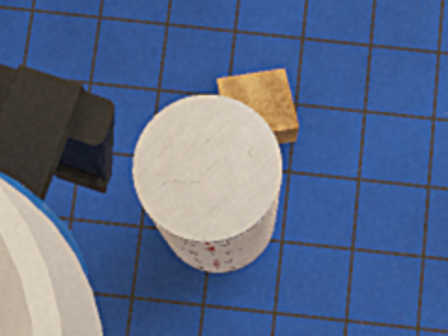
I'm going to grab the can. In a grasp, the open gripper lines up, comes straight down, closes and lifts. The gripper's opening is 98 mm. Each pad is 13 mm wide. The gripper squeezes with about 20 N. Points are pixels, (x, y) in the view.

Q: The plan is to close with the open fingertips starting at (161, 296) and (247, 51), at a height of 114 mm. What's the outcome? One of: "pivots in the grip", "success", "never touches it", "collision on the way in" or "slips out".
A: success
